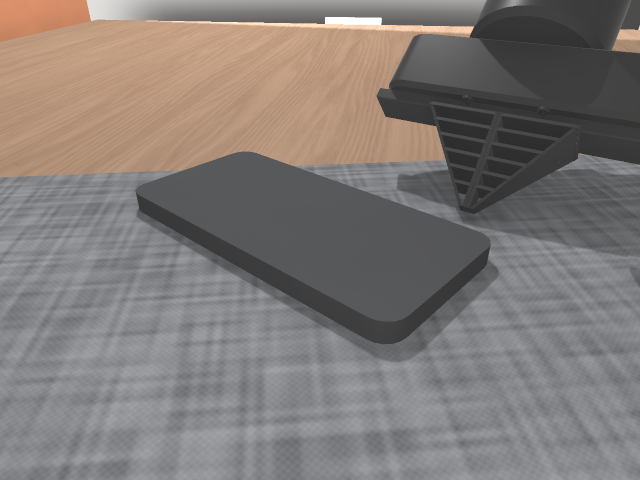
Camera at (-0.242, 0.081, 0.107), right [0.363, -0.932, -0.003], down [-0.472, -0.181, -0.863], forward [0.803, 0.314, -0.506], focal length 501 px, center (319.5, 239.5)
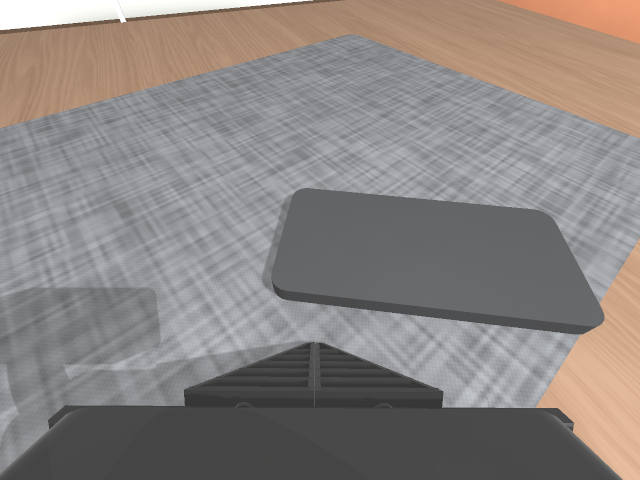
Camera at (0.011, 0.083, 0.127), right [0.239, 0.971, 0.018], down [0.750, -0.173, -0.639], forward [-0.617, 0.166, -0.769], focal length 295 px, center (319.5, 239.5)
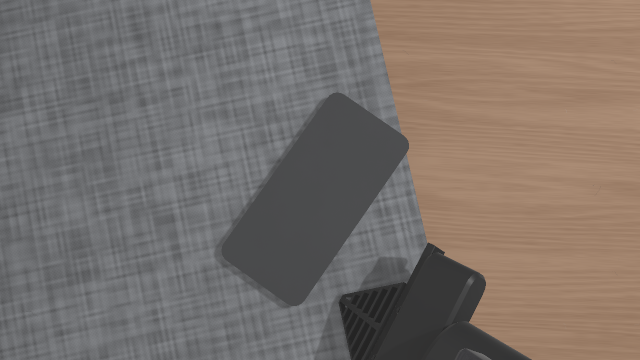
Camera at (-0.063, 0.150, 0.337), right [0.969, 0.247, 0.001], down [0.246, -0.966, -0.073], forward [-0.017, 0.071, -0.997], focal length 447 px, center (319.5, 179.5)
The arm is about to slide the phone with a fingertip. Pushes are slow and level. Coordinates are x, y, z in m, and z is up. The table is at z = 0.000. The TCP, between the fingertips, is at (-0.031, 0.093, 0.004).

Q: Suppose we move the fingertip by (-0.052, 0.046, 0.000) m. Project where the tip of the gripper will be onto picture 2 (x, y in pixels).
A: (375, 236)

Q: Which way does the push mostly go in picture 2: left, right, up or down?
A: up

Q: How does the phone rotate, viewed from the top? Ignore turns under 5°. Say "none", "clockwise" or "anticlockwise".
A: clockwise

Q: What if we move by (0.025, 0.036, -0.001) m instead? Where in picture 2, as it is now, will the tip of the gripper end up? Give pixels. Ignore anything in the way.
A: (420, 389)
